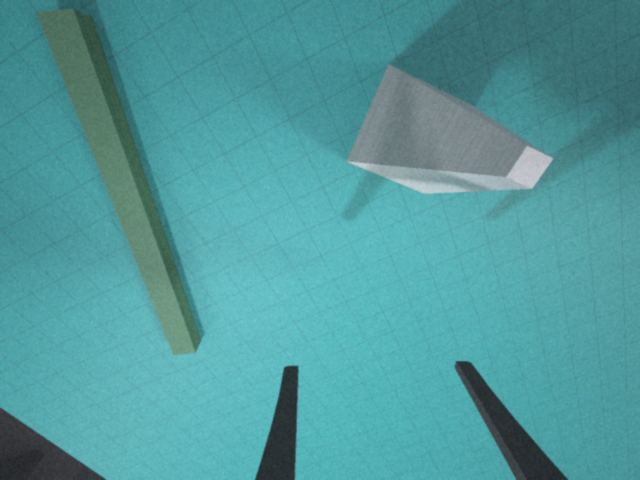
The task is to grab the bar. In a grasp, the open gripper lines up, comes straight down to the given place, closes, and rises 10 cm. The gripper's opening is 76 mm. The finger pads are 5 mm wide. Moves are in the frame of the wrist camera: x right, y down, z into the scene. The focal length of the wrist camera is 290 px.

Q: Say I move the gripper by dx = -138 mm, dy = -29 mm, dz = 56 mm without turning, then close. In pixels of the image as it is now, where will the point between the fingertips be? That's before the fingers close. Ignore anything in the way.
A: (157, 287)

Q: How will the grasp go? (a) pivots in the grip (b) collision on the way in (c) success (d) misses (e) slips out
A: c

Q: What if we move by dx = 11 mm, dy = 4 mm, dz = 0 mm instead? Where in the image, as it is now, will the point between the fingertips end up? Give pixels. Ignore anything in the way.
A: (399, 374)

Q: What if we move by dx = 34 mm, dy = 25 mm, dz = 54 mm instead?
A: (411, 368)

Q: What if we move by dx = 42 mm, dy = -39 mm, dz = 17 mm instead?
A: (449, 281)

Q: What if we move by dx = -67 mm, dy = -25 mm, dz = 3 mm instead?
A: (241, 313)

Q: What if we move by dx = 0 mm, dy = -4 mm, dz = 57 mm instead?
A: (360, 323)

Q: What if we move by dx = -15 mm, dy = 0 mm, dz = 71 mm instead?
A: (337, 323)

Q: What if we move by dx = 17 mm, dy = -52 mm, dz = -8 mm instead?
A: (419, 259)

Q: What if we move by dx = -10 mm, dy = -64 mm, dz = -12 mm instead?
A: (360, 233)
